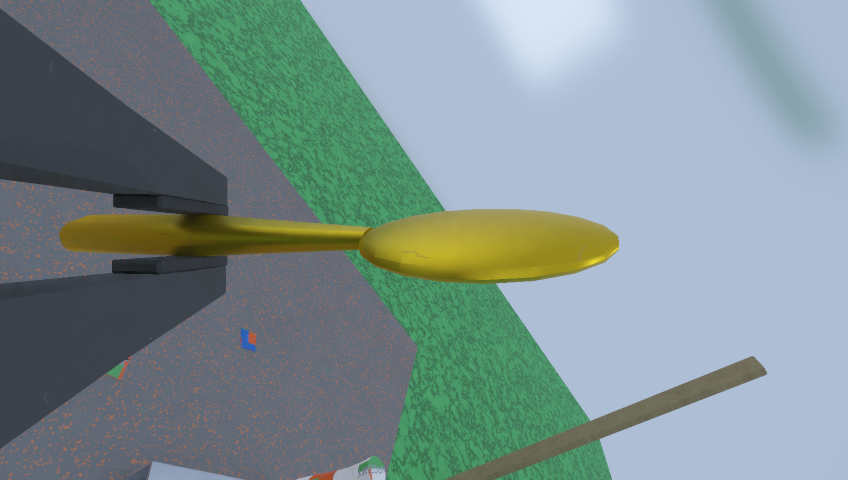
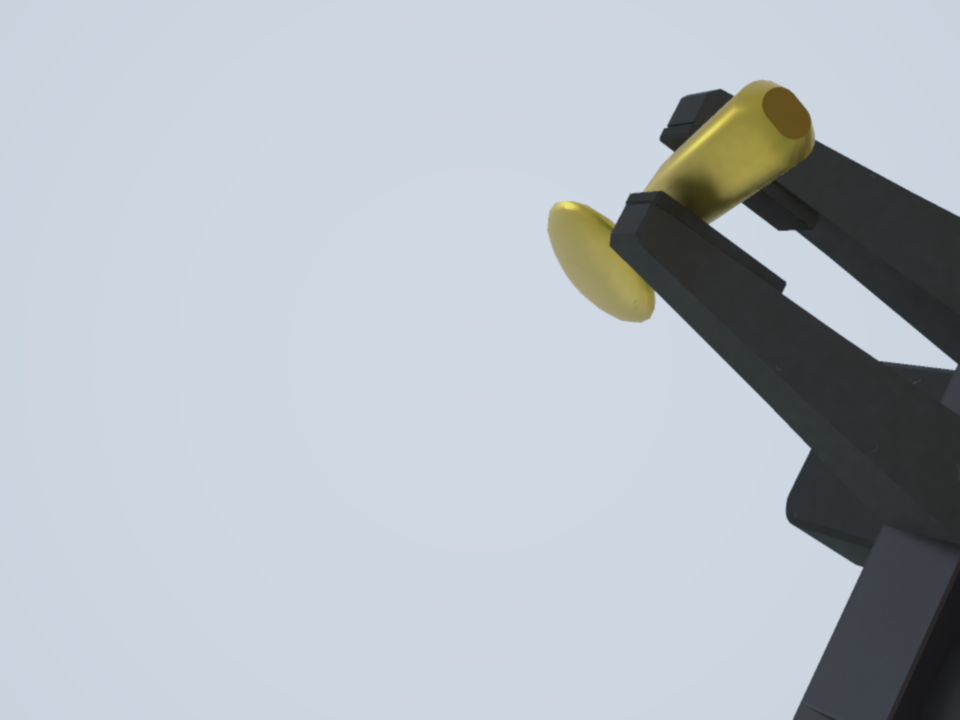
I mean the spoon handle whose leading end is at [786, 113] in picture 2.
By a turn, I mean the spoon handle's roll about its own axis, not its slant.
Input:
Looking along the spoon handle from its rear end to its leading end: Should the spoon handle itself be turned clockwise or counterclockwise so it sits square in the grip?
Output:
Clockwise
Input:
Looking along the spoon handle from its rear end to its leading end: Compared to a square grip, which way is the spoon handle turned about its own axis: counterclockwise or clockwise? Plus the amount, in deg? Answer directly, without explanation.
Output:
Counterclockwise, 22 deg
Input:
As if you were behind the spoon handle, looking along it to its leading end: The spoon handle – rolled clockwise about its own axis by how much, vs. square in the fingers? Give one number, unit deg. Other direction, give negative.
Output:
-22
